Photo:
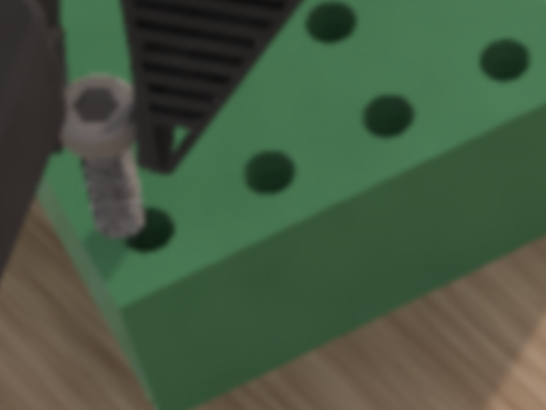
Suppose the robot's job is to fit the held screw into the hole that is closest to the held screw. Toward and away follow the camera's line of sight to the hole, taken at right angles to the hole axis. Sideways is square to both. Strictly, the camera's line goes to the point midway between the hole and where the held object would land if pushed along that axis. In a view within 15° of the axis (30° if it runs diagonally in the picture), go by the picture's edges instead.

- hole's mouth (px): [148, 230]
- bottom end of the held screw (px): [119, 219]
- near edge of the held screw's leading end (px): [126, 238]
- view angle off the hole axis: 33°
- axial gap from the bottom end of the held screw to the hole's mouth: 1.8 mm
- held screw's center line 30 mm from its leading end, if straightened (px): [81, 117]
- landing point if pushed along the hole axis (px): [121, 225]

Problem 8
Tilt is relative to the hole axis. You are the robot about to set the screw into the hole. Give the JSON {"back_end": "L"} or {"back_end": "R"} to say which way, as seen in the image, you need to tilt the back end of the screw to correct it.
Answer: {"back_end": "L"}

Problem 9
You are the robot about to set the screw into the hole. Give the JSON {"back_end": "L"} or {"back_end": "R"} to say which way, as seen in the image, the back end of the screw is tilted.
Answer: {"back_end": "R"}

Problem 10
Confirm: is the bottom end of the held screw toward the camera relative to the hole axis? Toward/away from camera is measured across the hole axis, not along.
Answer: no

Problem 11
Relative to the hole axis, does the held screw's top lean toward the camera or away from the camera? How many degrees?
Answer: away, 1°
